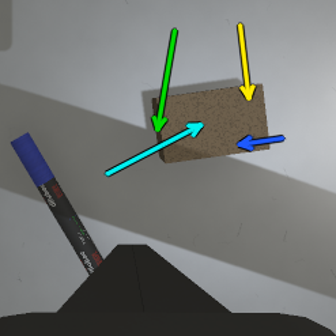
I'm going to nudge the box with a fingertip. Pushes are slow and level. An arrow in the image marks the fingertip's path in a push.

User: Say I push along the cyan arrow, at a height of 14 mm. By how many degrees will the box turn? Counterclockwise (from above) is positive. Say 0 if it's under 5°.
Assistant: 0
